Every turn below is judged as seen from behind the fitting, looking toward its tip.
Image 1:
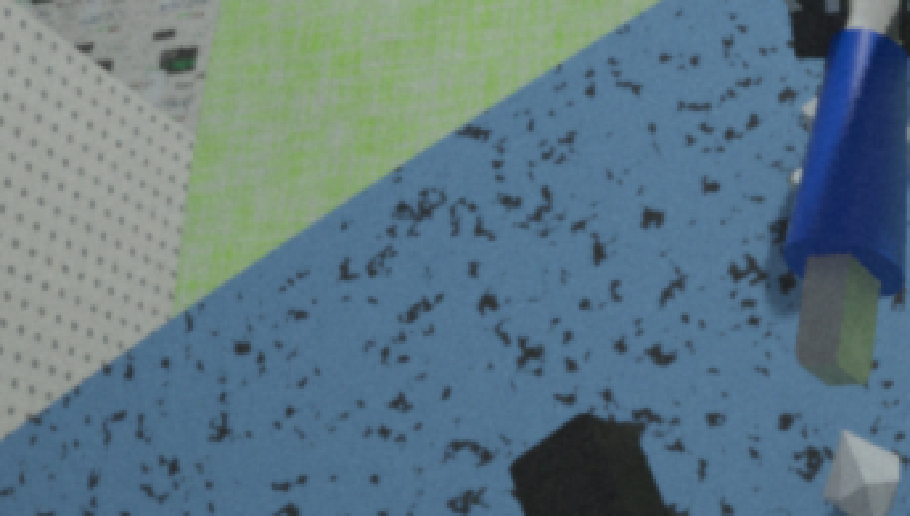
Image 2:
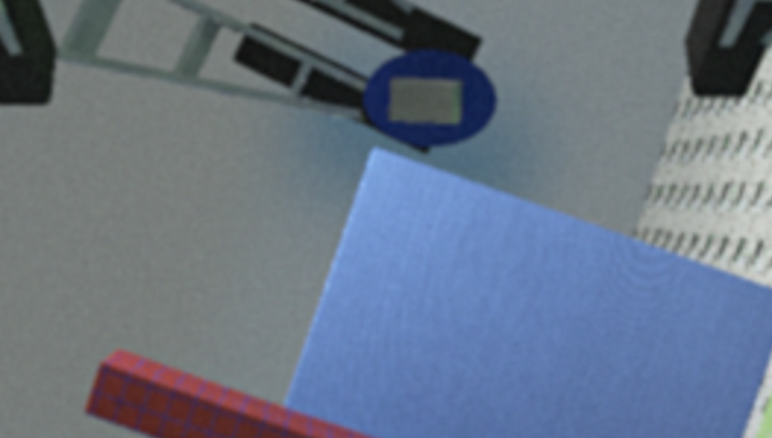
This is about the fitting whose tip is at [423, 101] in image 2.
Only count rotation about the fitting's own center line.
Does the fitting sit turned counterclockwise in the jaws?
No
